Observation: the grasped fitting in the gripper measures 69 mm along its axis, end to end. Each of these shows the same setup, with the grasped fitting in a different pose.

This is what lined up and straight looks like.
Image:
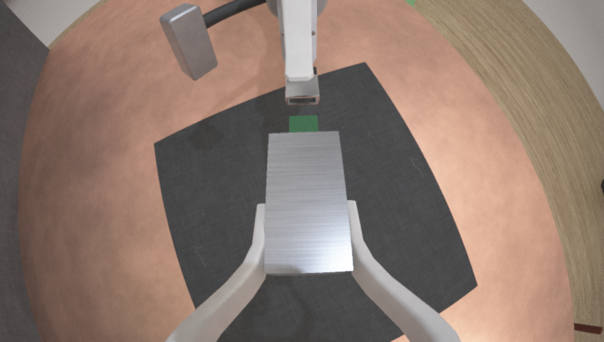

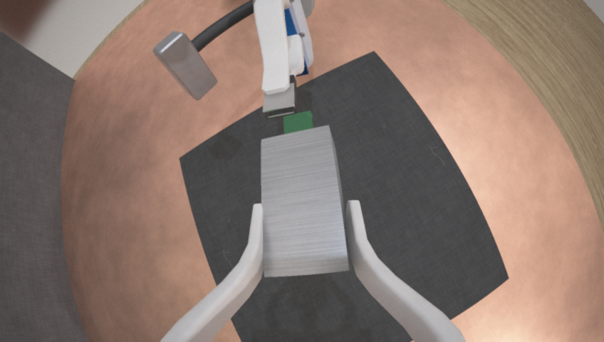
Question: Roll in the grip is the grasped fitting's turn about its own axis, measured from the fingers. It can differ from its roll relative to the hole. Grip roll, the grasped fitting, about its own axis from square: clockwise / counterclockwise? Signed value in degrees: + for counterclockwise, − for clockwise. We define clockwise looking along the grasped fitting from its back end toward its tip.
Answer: 13
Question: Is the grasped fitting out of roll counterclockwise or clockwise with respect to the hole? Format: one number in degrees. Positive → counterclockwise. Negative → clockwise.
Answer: 1
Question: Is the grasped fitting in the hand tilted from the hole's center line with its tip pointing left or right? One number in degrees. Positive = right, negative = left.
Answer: -3
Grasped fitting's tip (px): (297, 115)

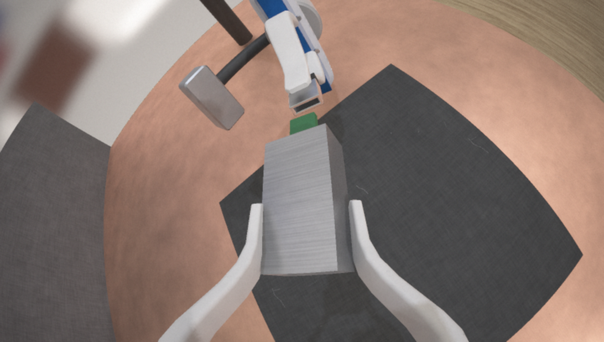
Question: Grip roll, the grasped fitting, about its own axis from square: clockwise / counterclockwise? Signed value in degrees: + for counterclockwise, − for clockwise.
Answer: 26
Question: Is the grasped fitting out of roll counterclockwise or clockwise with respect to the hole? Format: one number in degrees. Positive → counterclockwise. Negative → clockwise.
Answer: 1
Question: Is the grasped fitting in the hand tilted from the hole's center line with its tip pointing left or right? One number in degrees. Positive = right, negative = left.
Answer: 4
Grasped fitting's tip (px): (303, 117)
